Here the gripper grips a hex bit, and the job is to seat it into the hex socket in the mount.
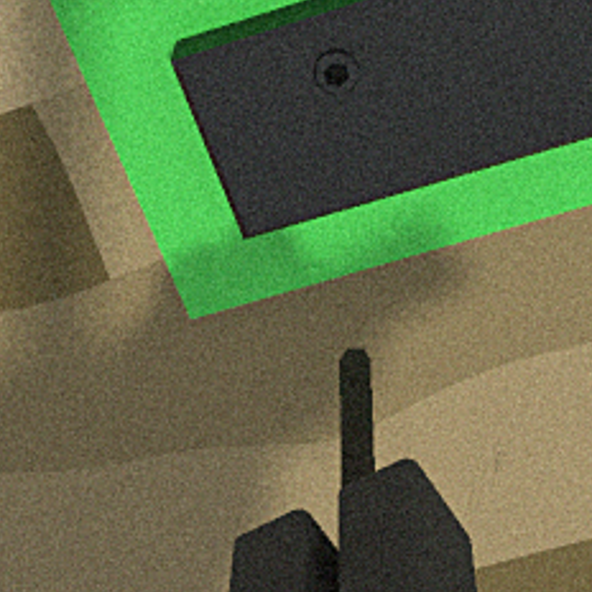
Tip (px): (355, 358)
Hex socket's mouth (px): (336, 74)
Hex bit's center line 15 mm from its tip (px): (356, 430)
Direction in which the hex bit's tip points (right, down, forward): [0.00, -0.47, 0.88]
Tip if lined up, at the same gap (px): (334, 317)
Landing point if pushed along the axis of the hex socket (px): (351, 106)
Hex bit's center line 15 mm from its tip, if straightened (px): (356, 425)

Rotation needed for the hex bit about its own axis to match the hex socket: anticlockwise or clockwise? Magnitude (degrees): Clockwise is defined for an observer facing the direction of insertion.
Unclear from this view: probably between 16 deg clockwise and 13 deg anticlockwise. A closer look or another angle would help.

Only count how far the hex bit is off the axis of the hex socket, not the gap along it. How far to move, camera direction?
6.4 mm toward the camera.

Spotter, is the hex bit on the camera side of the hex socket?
No

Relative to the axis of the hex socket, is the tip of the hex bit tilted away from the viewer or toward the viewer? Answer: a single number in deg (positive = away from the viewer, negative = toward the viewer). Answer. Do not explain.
-3
